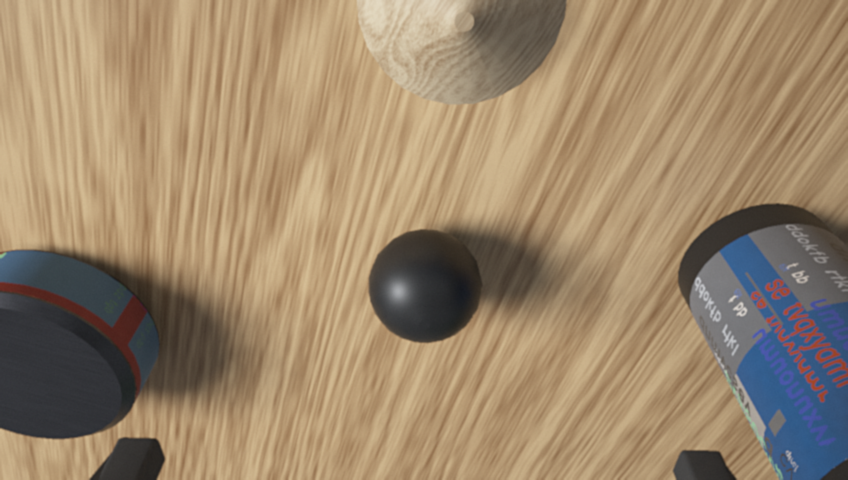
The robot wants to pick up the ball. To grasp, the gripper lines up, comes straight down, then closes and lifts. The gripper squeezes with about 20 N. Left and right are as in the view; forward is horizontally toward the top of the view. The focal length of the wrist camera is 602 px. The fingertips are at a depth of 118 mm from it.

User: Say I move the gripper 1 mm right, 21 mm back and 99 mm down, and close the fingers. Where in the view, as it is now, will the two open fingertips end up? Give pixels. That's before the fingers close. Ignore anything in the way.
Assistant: [285, 243] and [570, 250]

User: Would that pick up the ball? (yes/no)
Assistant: no

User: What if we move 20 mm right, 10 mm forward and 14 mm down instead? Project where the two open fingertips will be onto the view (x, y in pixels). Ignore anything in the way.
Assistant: [276, 361] and [764, 371]

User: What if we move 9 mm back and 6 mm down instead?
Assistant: [183, 452] and [656, 462]

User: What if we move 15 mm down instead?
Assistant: [191, 388] and [653, 398]

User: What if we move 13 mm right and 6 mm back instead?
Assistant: [237, 466] and [736, 477]
